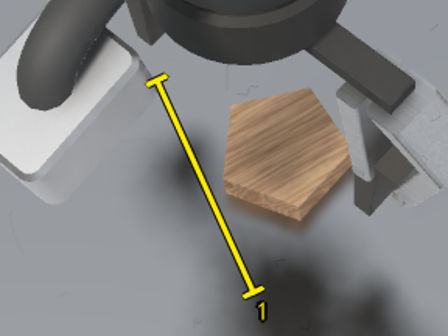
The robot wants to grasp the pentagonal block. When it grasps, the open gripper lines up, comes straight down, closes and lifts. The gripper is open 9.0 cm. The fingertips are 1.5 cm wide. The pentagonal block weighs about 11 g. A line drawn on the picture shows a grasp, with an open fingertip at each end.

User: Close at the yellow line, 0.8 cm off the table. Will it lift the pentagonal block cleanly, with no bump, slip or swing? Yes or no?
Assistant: No
